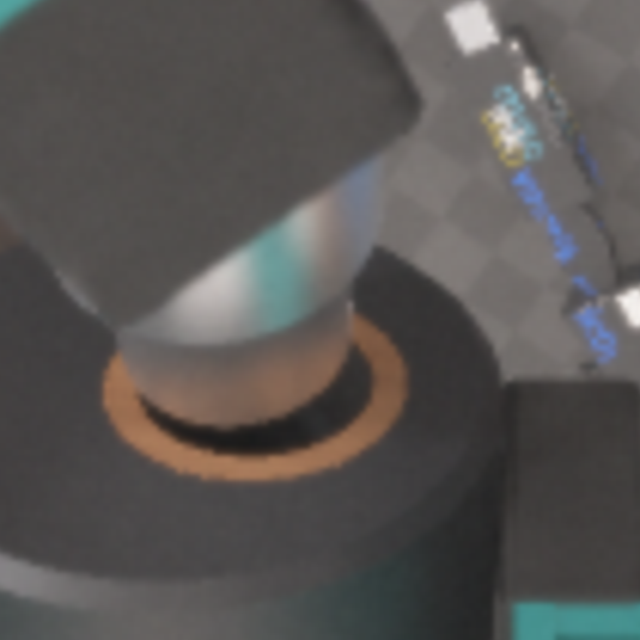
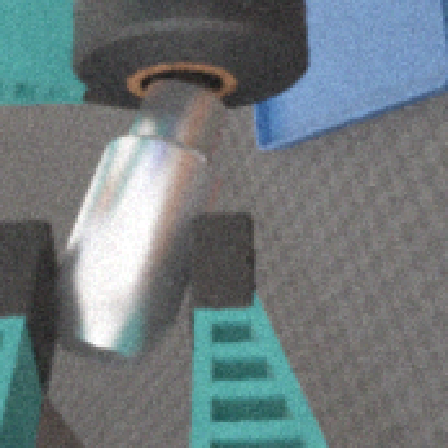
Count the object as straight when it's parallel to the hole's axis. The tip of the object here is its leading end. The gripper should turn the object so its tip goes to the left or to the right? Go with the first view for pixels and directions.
So the tip goes to the left.
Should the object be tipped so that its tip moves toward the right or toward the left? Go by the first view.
Its tip should move toward the left.
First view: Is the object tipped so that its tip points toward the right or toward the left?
Its tip points toward the right.
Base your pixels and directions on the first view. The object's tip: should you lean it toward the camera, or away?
toward
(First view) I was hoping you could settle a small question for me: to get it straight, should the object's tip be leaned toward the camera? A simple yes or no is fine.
Yes
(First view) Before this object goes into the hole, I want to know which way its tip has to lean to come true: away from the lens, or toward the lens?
Toward the lens
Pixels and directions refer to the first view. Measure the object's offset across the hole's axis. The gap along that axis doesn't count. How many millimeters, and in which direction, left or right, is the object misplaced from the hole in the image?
1 mm, left
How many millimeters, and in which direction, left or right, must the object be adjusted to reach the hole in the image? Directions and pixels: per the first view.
1 mm, right
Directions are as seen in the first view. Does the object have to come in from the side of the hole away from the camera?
Yes
